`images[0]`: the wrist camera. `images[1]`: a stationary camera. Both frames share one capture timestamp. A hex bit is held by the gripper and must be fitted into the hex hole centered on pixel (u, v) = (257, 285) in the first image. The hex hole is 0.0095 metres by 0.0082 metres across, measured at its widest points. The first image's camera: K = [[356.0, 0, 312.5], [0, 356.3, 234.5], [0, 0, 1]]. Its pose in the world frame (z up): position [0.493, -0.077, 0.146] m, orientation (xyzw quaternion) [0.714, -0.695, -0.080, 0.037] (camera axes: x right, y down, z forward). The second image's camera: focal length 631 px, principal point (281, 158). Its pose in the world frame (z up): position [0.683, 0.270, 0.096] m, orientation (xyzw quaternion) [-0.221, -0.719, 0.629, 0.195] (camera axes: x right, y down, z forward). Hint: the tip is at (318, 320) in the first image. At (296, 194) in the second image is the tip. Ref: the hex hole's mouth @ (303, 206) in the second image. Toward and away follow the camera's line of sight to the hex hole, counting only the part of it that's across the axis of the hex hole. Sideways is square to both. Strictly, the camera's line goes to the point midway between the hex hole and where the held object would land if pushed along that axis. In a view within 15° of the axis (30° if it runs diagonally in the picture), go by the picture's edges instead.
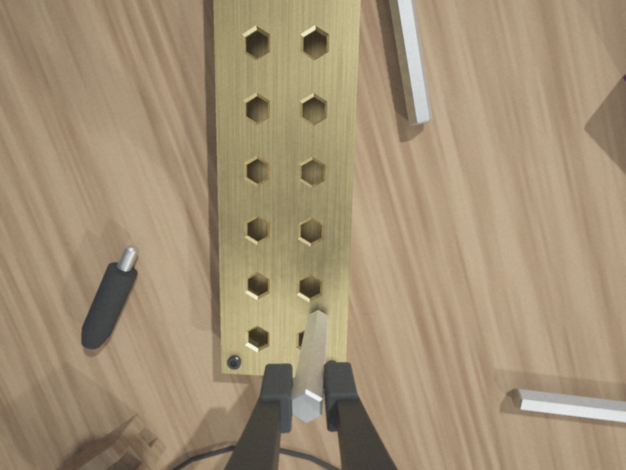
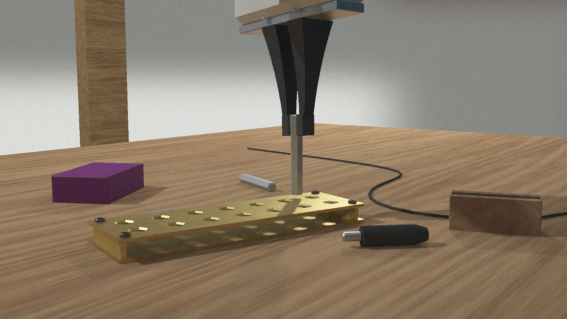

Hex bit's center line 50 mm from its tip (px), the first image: (307, 398)
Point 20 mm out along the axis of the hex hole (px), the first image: (244, 304)
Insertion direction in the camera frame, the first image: [0.06, -0.16, 0.98]
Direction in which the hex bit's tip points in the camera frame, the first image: [0.07, -0.15, 0.99]
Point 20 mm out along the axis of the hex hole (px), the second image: (303, 175)
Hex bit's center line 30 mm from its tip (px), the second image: (296, 150)
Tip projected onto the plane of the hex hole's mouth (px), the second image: (296, 197)
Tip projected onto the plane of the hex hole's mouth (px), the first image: (318, 317)
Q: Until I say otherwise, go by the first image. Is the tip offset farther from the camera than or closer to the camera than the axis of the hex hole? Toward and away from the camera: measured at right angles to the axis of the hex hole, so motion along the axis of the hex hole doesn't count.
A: Farther
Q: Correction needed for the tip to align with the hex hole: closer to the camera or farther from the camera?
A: Closer
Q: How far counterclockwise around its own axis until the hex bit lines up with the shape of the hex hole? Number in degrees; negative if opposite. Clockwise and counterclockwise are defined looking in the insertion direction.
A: -2
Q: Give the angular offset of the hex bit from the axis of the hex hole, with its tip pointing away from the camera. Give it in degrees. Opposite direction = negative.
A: 1
